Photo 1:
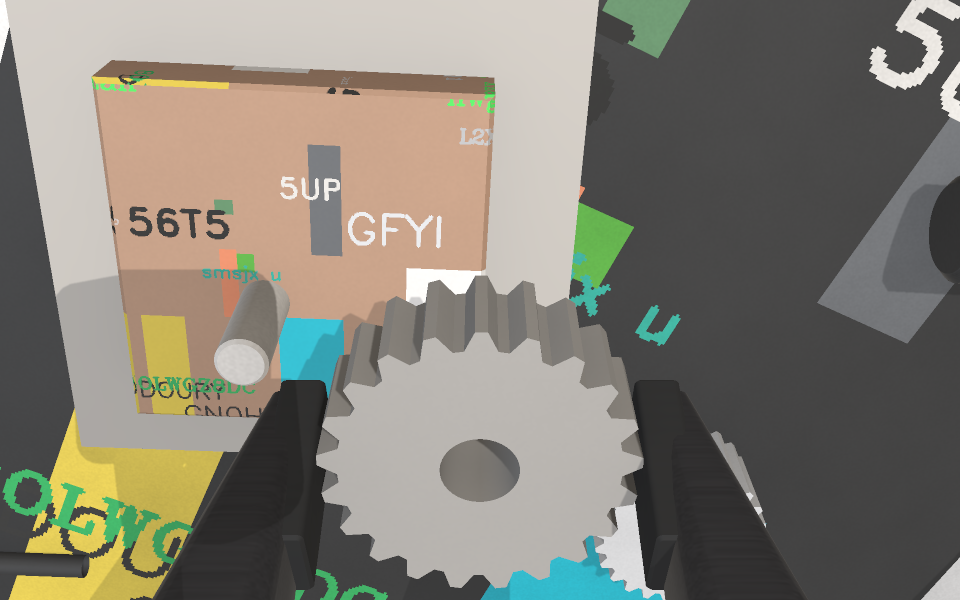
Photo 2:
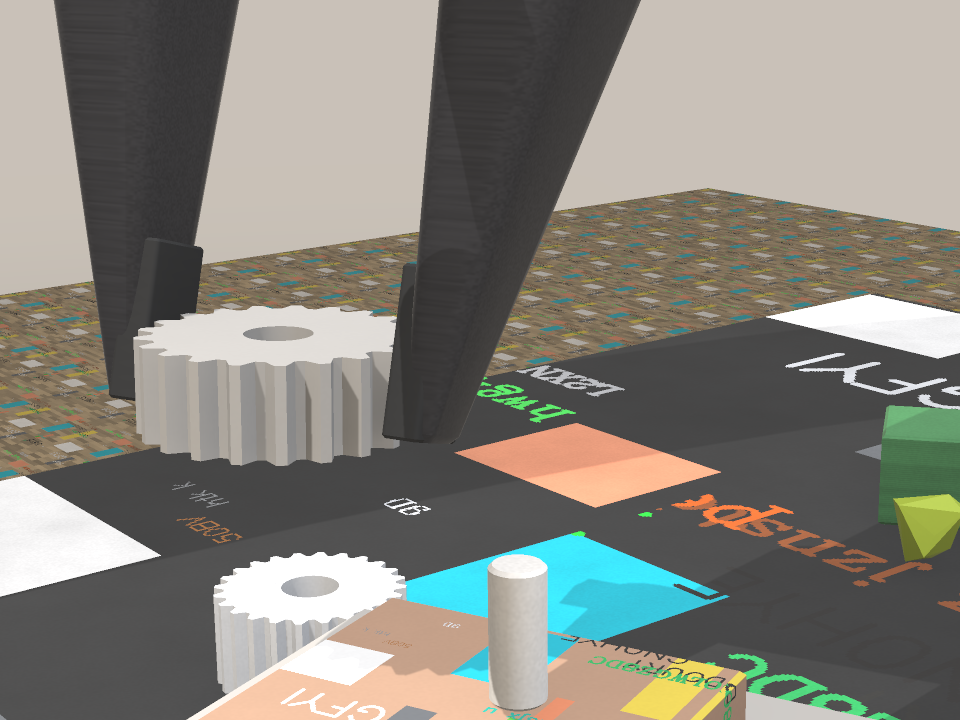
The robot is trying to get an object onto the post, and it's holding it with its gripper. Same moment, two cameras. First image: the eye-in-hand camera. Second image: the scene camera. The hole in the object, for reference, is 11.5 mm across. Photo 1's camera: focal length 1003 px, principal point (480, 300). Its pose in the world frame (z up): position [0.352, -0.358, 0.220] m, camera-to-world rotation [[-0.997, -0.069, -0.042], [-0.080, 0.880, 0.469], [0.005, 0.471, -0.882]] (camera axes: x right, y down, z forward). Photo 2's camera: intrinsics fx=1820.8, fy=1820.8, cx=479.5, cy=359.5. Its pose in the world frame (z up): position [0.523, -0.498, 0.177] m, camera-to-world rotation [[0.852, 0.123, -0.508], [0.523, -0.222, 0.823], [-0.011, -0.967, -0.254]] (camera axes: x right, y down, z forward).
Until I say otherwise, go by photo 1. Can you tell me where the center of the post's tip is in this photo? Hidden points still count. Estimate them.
(240, 364)
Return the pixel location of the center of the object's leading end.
(479, 406)
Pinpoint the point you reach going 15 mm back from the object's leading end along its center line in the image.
(479, 468)
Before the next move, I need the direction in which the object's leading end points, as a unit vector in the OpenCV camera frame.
[0.00, -0.50, 0.87]
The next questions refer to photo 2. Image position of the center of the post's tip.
(517, 563)
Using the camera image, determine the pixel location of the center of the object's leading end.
(280, 426)
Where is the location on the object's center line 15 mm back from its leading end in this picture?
(278, 337)
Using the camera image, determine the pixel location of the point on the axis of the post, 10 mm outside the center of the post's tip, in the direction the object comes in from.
(517, 504)
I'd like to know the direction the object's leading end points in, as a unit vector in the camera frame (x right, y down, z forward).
[-0.01, 0.97, 0.23]
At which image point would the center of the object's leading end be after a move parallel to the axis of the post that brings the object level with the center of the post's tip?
(284, 532)
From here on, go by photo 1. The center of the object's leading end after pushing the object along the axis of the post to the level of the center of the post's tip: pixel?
(479, 345)
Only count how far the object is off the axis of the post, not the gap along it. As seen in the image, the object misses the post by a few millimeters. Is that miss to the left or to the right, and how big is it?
To the right, 39.7 mm
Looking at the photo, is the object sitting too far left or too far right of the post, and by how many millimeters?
Too far right, 39.7 mm
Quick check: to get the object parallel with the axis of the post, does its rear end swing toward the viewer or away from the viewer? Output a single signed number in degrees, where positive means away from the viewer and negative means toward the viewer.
-2
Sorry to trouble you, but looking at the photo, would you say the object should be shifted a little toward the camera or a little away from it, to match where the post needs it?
away
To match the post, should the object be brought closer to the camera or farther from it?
Farther
